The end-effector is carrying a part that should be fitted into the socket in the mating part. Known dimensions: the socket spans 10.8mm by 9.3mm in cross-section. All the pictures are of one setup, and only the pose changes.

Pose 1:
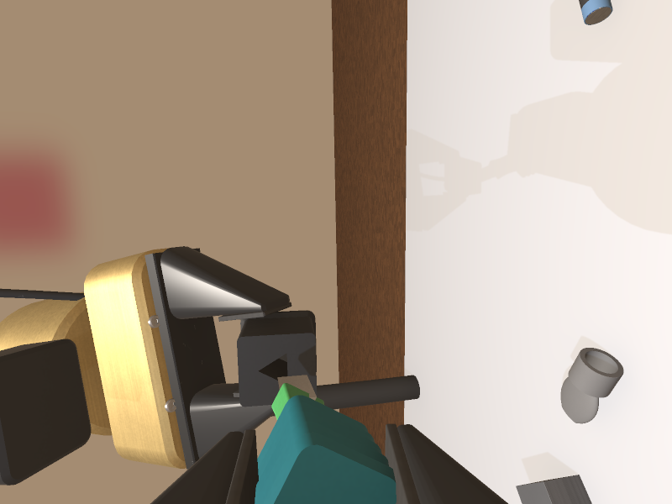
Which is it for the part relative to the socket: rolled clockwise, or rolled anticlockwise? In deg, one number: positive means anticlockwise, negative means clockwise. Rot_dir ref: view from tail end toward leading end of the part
-31
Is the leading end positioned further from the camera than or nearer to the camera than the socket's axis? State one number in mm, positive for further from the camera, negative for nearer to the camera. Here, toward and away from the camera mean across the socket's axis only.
0.7
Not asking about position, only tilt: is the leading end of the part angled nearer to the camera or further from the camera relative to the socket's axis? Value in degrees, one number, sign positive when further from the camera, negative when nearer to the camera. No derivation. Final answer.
8
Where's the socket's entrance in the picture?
[277, 369]

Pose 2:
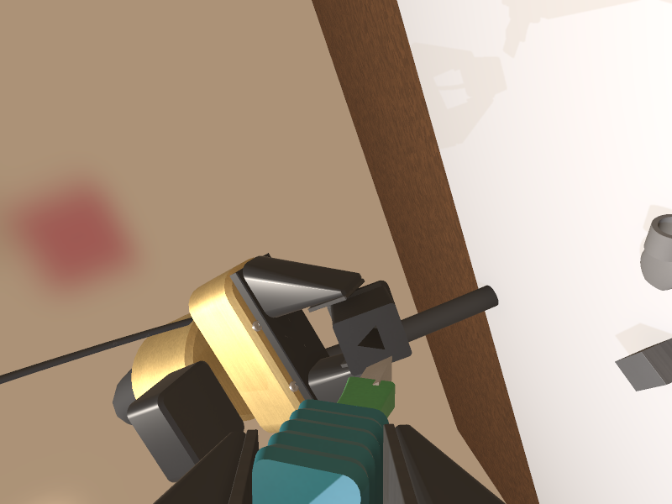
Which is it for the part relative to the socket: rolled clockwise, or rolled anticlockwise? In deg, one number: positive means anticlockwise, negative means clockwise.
-20
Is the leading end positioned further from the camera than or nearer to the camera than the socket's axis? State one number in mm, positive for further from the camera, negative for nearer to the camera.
-5.6
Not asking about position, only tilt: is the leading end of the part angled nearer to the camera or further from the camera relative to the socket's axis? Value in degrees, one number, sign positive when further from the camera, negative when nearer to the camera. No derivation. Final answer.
16
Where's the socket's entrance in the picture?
[372, 340]

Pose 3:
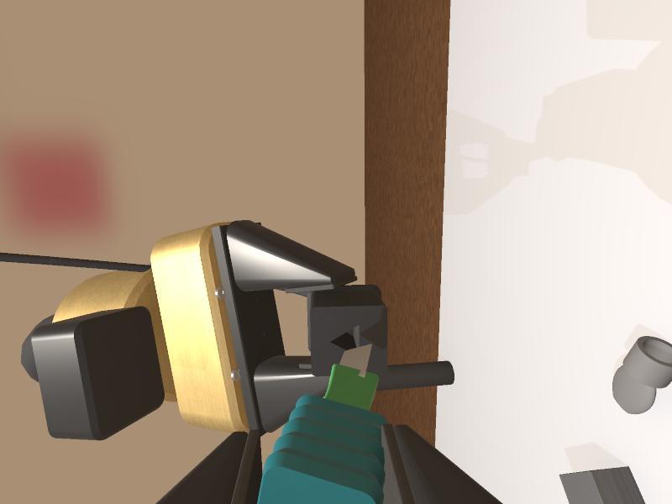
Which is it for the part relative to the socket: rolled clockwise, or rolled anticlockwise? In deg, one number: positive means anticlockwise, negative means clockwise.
-12
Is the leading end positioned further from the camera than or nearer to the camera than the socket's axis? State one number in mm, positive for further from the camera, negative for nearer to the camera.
1.5
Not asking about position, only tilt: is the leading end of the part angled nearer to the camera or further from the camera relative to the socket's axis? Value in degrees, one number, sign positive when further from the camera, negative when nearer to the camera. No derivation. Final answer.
3
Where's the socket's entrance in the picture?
[349, 341]

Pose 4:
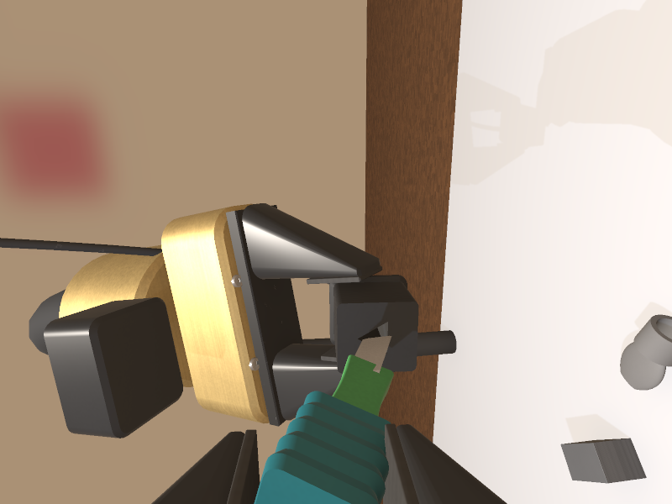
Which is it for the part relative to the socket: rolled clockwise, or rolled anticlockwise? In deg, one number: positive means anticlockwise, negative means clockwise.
-17
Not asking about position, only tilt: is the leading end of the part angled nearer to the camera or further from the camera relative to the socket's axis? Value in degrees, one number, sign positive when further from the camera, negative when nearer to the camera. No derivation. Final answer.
8
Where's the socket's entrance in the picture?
[377, 338]

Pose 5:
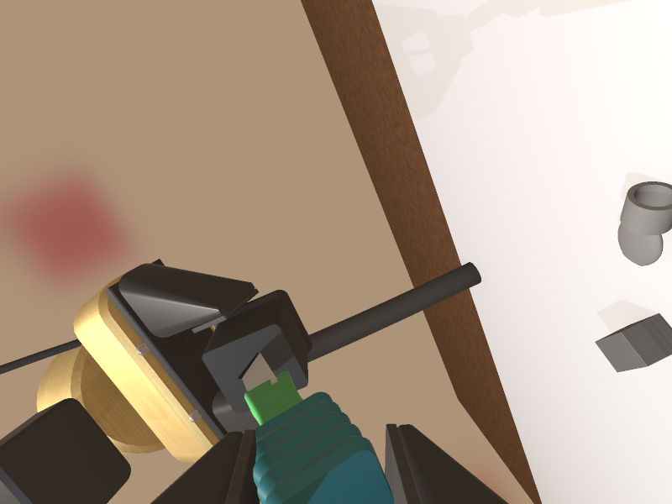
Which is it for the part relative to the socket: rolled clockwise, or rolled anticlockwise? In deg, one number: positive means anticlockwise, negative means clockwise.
-3
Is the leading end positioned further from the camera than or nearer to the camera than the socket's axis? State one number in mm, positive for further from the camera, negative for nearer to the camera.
-1.8
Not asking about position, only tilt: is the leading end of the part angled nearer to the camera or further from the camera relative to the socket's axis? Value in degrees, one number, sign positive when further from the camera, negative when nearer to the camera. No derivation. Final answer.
16
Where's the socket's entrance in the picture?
[256, 370]
